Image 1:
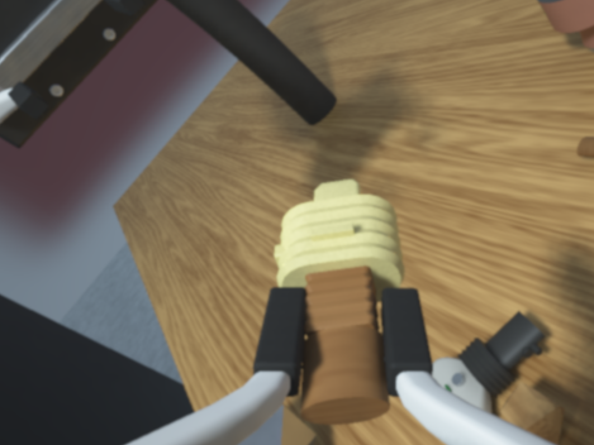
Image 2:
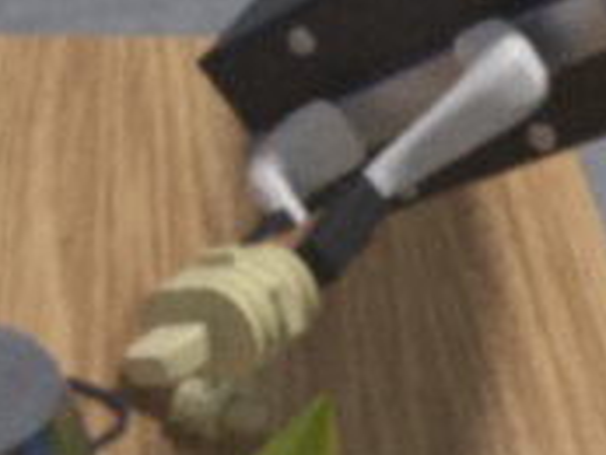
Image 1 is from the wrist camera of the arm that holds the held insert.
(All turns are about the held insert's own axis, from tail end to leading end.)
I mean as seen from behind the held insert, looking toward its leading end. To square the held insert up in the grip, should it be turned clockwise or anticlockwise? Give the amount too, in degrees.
Clockwise, 10.4 deg

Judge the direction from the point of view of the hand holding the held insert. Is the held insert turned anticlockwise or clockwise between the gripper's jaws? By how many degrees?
Anticlockwise, 10.4 deg

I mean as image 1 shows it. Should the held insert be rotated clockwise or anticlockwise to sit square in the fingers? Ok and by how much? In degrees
Clockwise, 10.4 deg
